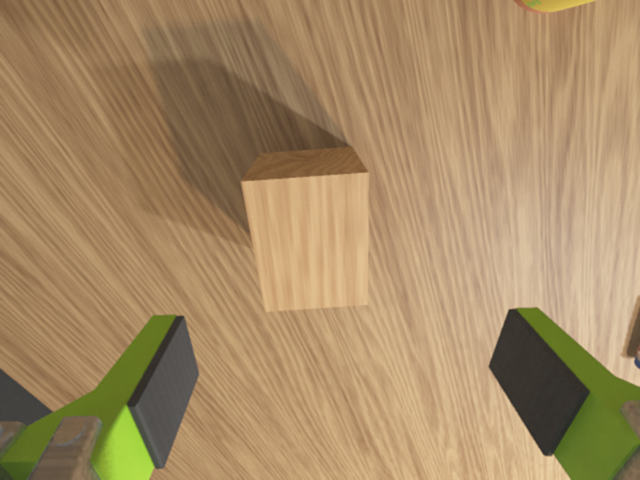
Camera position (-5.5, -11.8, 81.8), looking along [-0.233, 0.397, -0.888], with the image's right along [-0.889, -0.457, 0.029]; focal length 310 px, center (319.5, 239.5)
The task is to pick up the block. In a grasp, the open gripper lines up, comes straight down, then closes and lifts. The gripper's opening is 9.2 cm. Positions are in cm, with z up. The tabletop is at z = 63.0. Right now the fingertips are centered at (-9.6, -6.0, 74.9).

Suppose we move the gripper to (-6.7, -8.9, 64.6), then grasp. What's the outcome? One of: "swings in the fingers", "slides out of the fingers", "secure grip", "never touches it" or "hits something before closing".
secure grip

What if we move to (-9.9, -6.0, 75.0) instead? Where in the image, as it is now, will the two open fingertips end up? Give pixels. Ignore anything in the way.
(203, 352) and (507, 345)

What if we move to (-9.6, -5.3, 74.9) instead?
(186, 361) and (481, 354)

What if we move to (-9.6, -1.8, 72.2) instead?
(184, 363) and (398, 358)

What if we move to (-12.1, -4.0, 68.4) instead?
(269, 292) and (441, 288)
